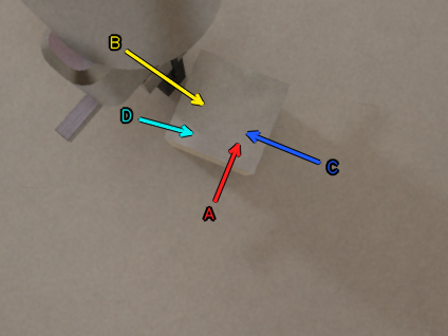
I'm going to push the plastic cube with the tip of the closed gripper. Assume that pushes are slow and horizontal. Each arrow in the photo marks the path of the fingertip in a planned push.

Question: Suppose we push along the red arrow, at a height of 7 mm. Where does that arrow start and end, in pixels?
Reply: From (215, 200) to (237, 145)

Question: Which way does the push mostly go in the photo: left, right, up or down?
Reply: up

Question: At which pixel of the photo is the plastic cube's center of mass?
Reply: (224, 118)

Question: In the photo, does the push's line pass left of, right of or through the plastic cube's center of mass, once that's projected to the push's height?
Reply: Right of it

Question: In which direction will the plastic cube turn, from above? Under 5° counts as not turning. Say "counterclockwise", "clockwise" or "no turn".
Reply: counterclockwise
